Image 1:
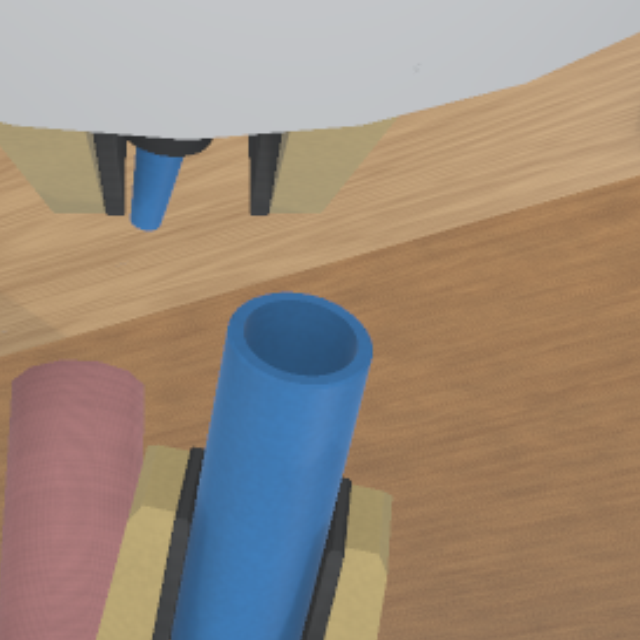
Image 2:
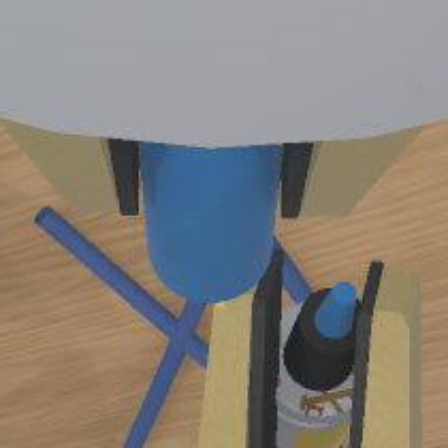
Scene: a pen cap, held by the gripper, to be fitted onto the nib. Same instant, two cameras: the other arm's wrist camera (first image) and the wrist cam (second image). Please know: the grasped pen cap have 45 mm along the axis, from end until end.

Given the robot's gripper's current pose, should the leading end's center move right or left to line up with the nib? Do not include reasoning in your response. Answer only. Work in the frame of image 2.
Right

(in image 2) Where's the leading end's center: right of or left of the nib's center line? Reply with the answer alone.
Left

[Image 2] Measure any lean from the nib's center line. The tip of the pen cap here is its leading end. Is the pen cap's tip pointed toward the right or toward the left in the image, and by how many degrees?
Toward the right, 2.8°

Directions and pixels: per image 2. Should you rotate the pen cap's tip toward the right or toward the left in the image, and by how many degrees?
Toward the left, 2.8°
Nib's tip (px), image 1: (145, 220)
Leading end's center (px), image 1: (300, 337)
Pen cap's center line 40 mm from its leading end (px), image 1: (240, 612)
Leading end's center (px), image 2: (209, 244)
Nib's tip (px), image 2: (344, 292)
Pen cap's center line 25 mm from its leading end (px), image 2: (210, 155)
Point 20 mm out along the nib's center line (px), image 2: (369, 231)
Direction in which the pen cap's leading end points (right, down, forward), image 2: [-0.01, 0.37, 0.93]
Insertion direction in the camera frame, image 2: [-0.06, 0.38, 0.92]
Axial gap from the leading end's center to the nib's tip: 10.4 mm
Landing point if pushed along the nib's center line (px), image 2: (205, 275)
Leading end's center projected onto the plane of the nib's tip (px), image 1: (324, 253)

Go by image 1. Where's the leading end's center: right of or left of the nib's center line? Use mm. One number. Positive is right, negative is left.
16.8
